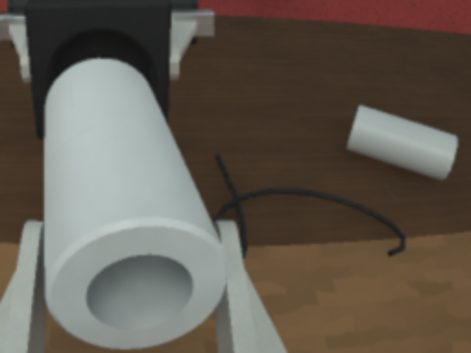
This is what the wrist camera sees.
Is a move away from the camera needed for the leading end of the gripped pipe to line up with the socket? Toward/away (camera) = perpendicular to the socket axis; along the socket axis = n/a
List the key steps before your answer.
Tip at (100,110), socket at (101,81)
Gap along the axis ≈ 17.5 mm
Pushed straight in, it lands at (101,88)
Its miss has a component of 7.0 px away from the camera
Scale that way ≈ 2.32 px/mm
Offset = 7.0 / 2.32 = 3.0 mm
=> no

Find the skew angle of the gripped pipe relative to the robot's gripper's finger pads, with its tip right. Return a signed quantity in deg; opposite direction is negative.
-8

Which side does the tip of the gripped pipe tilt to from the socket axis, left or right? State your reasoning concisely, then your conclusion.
Tip at (100,110)
50 mm back along its center line: (116,188)
If it were straight, that would be at (96,200)
The difference has a component of 19.6 px right
At about 3.67 px/mm, that's 19.6 / 3.67 = 5.3 mm
Its tail end leans asin(5.3 / 50) = 6° that way, so its tip points left
=> left

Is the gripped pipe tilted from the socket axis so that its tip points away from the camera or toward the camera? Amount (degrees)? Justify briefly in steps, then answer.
Tip at (100,110)
50 mm back along its center line: (116,188)
If it were straight, that would be at (96,200)
The difference has a component of 10.9 px toward the camera
At about 2.85 px/mm, that's 10.9 / 2.85 = 3.8 mm
Its tail end leans asin(3.8 / 50) = 4° that way, so its tip points away from the camera
=> away, 4°

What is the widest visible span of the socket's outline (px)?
102 px

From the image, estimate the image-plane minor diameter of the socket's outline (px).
91 px

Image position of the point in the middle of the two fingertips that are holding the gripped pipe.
(130,227)

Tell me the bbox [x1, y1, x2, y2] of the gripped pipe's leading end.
[45, 58, 153, 157]

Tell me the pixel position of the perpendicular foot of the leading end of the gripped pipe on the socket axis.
(100,103)
